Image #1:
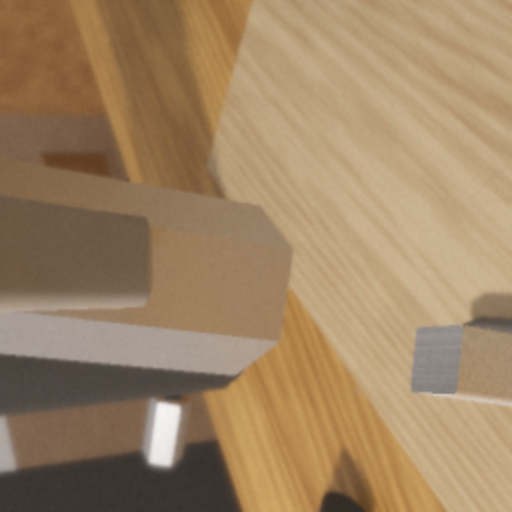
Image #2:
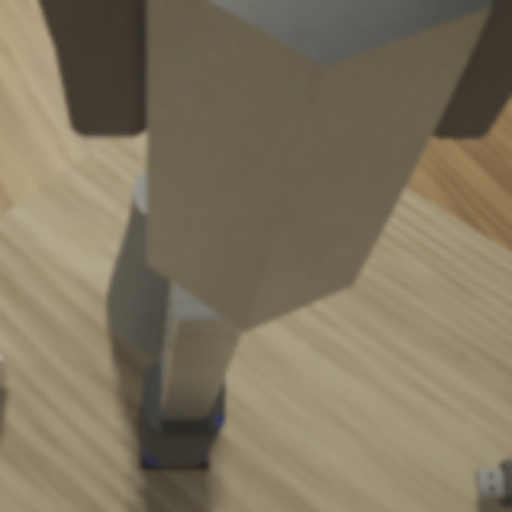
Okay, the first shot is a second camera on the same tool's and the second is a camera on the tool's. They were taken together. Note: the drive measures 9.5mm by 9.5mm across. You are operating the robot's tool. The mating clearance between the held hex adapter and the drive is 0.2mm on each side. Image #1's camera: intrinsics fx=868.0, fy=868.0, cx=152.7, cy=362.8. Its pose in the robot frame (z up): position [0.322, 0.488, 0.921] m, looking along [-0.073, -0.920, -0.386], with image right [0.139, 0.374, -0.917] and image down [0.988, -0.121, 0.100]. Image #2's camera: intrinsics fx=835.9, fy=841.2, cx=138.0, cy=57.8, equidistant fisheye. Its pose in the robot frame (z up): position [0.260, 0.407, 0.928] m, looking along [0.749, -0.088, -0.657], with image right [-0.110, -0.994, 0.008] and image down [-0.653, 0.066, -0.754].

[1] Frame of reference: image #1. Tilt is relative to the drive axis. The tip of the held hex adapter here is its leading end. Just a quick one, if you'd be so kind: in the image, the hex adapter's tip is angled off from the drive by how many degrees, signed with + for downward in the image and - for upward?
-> -2°
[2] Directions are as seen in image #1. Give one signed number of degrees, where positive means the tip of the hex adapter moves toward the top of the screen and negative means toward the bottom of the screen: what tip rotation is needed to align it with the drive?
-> -2
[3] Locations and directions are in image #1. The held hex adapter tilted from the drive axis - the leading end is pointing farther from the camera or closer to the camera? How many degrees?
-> farther, 1°
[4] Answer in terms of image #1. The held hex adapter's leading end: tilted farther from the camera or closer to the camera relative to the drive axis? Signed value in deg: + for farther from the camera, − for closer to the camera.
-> 1
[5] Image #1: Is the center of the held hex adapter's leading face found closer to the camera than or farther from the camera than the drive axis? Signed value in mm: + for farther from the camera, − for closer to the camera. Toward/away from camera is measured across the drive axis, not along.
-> 2.2
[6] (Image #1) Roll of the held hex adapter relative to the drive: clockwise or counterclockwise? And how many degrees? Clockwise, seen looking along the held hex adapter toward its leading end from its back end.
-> counterclockwise, 22°
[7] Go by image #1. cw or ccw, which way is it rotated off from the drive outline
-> ccw
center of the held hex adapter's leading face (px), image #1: [249, 291]
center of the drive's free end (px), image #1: [435, 359]
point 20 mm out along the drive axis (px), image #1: [315, 340]
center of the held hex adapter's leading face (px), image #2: [254, 223]
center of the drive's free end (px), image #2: [211, 284]
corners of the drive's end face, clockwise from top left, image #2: [174, 250], [246, 250], [249, 319], [174, 319]
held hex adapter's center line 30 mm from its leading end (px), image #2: [304, 8]
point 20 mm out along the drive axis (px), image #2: [226, 218]
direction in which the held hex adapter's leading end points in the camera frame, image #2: [0.01, 0.62, 0.79]
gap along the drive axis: 29.7 mm
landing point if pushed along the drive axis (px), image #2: [224, 321]
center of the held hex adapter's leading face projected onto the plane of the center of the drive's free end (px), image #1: [432, 324]
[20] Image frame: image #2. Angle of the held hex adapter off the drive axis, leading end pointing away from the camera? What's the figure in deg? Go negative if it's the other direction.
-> -2
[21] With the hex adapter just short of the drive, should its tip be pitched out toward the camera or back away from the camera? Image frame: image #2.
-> Back away from the camera
